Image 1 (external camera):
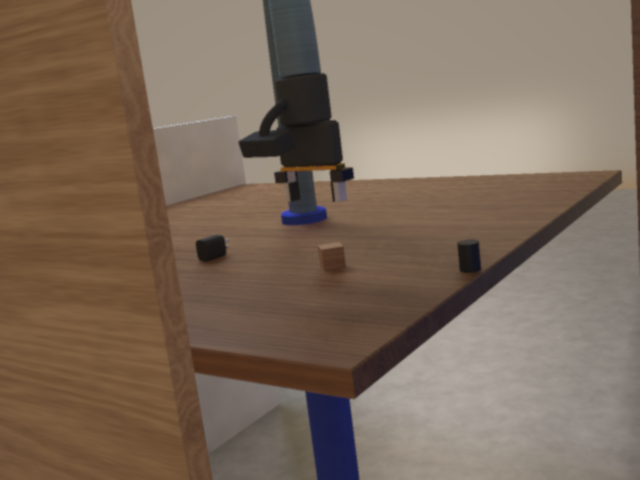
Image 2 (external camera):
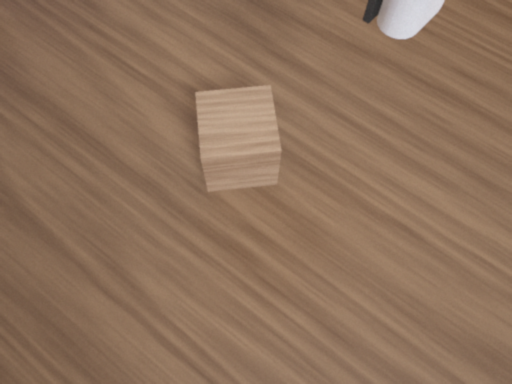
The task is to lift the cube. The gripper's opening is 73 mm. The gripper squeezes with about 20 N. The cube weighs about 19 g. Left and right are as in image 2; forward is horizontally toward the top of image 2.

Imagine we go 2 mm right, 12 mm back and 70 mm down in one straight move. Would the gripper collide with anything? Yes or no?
No
